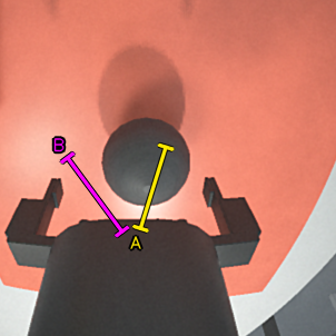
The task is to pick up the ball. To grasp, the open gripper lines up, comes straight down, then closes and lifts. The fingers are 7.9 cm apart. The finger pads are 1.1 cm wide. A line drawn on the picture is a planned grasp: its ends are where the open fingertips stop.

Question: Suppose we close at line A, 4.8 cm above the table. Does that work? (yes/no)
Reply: no
